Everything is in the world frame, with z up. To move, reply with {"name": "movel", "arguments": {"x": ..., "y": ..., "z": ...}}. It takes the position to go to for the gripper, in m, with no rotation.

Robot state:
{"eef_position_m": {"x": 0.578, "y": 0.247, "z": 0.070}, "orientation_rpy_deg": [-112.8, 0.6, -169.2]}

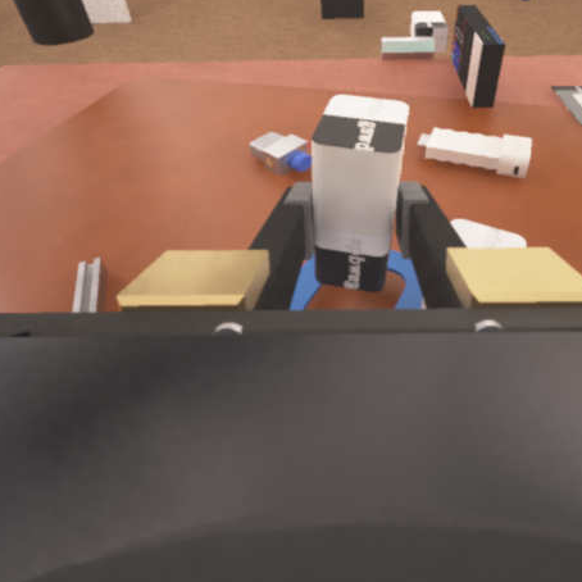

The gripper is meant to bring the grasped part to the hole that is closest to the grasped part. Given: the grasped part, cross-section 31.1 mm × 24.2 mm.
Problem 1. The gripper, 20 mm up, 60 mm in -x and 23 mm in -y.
{"name": "movel", "arguments": {"x": 0.518, "y": 0.224, "z": 0.090}}

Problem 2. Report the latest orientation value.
[-112.8, 0.6, -169.2]

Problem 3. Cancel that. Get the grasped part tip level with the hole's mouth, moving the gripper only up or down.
{"name": "movel", "arguments": {"x": 0.578, "y": 0.247, "z": 0.050}}
